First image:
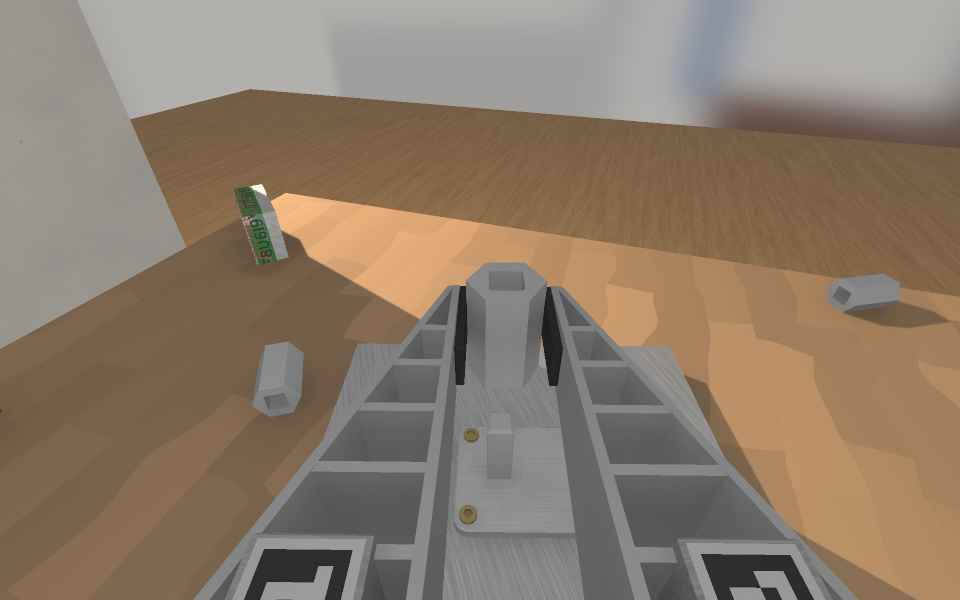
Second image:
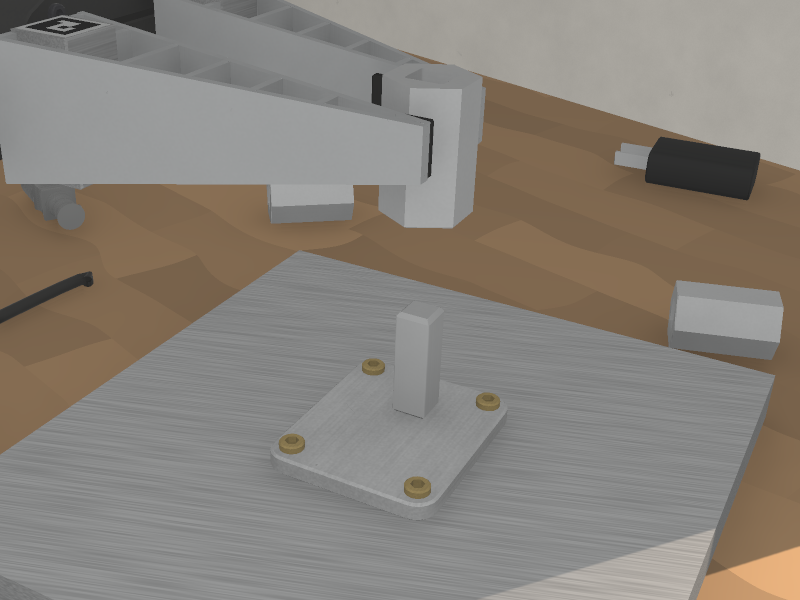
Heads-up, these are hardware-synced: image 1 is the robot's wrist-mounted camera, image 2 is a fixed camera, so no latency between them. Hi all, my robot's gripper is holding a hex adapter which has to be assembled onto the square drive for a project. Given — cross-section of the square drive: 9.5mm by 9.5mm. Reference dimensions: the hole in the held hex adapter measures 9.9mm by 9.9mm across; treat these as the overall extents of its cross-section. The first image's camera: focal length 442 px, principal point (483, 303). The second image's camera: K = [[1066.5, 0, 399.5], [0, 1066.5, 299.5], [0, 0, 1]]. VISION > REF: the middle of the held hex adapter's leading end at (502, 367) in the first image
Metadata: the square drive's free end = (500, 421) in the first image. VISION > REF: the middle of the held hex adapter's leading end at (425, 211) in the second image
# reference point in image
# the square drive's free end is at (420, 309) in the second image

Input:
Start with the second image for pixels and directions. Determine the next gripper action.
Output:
It's lined up and straight, so slide it straight on.
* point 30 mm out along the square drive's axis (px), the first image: (503, 360)
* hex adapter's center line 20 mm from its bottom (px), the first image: (504, 318)
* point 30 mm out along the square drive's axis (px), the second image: (426, 200)
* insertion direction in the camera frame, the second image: [-0.04, 0.88, 0.47]
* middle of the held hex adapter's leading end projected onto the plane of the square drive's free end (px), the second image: (420, 309)
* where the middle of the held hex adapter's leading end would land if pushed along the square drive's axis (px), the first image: (500, 421)
